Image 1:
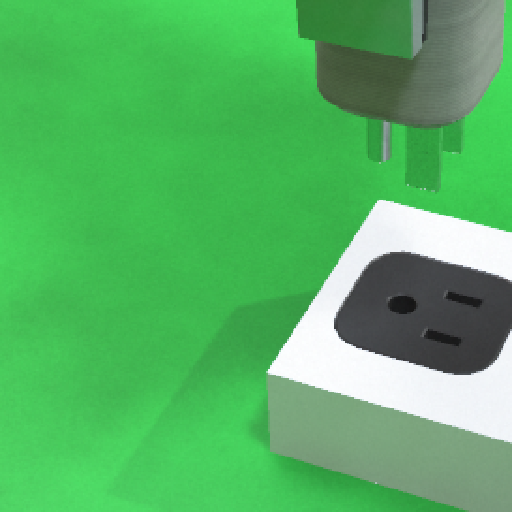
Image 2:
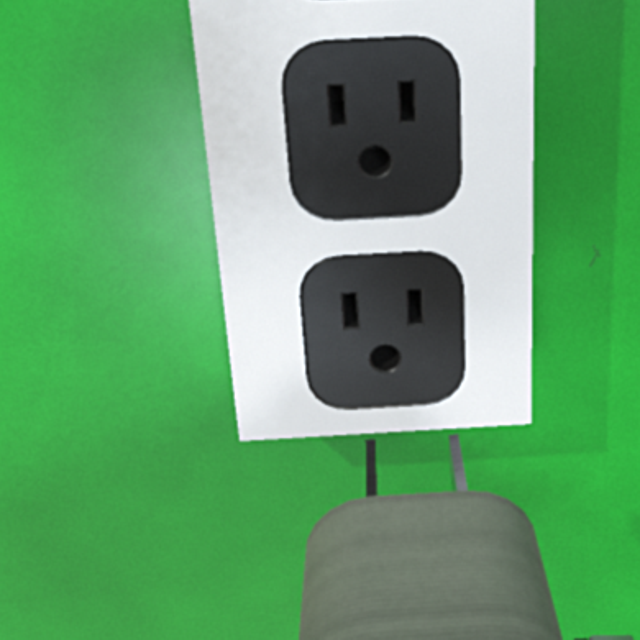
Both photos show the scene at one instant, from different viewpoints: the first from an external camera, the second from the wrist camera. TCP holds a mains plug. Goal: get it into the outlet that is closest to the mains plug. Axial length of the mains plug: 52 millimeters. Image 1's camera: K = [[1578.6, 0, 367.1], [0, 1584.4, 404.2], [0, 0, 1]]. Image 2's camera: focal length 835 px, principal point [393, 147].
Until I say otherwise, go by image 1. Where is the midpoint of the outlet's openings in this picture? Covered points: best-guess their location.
[429, 310]
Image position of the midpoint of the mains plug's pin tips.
[408, 163]
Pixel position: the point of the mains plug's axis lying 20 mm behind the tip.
[410, 69]
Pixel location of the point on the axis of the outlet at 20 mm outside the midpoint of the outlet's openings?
[433, 232]
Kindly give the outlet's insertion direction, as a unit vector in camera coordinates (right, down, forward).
[-0.01, 0.71, 0.70]
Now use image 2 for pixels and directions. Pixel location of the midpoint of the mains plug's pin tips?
[413, 479]
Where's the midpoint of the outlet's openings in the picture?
[384, 332]
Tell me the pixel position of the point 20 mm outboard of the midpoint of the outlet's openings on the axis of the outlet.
[387, 391]
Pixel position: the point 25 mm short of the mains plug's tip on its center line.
[425, 615]
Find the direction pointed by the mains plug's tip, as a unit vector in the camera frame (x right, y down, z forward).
[-0.04, -0.32, 0.95]
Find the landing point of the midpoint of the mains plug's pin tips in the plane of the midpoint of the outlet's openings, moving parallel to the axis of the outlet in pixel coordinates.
[402, 351]
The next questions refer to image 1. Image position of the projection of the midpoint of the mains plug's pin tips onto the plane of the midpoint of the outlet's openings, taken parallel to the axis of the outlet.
[403, 315]
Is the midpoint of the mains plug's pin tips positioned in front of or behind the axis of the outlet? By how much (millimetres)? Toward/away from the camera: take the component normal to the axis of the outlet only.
In front, 1.8 mm
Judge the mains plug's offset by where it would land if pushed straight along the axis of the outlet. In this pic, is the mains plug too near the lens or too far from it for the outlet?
Too near
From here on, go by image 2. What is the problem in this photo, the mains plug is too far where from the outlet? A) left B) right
B
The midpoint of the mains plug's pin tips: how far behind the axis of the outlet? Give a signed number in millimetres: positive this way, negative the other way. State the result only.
+4.5
